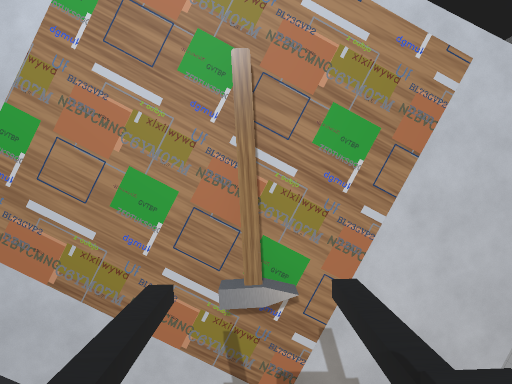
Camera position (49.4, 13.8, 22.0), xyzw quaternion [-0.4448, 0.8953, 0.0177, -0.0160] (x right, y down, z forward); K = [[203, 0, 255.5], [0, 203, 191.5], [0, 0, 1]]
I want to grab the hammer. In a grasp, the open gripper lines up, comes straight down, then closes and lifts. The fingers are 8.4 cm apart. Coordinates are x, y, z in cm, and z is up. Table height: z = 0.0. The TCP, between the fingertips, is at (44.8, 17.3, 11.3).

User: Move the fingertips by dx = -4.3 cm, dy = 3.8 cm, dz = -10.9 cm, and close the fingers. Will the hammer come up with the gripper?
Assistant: No

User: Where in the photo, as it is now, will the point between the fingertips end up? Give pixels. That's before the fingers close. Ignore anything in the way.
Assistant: (249, 288)

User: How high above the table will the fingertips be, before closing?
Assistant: 0.4 cm
